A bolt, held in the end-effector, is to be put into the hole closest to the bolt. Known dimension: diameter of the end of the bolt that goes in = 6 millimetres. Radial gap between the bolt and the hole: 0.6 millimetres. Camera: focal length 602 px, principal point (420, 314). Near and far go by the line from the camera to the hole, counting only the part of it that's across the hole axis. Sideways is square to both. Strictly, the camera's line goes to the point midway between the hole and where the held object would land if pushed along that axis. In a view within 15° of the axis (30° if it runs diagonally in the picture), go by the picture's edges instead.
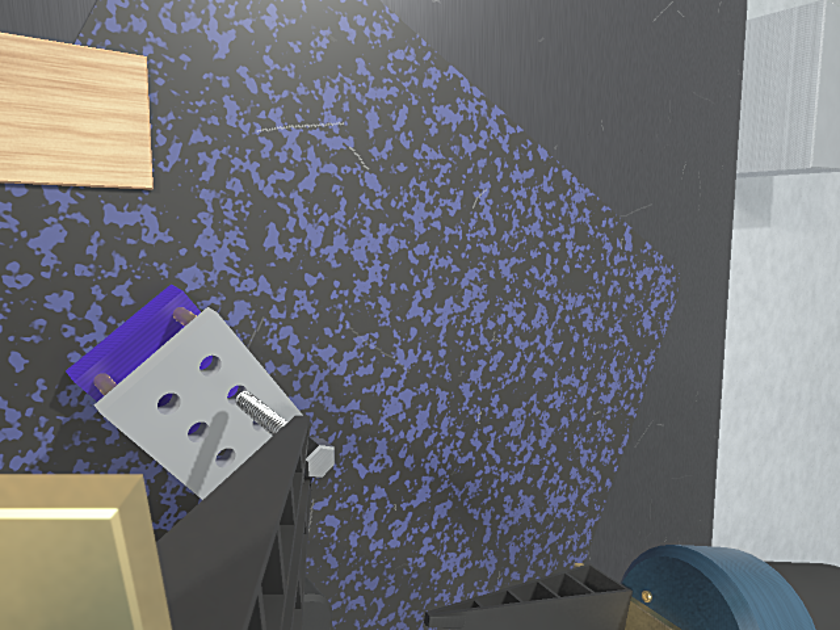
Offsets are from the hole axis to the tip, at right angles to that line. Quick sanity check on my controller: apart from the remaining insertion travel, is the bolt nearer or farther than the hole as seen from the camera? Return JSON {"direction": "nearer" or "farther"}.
{"direction": "nearer"}

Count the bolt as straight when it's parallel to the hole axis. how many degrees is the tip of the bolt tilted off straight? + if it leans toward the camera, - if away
+2°

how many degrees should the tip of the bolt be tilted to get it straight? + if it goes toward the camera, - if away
-2°

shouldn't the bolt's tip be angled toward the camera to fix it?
no
